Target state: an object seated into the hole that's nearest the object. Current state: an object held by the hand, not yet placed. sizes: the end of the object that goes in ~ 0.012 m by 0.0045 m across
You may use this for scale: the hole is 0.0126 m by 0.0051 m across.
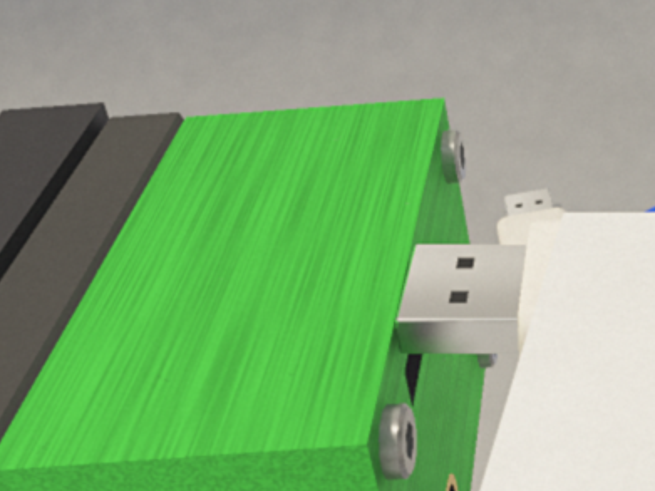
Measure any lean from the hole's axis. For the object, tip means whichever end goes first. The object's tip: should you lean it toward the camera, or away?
away
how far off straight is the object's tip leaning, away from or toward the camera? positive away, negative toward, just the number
-2°
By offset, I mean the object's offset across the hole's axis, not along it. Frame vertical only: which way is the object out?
Toward the top
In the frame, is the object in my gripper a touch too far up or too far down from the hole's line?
up
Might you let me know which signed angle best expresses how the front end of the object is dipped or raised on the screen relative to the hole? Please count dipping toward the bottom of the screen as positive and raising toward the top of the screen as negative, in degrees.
-4°
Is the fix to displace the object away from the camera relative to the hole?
Yes
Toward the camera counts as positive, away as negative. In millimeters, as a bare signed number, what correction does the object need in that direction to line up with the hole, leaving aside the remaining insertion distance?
-5.7
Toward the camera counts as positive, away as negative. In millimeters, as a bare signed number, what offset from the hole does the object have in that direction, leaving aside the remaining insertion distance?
5.7
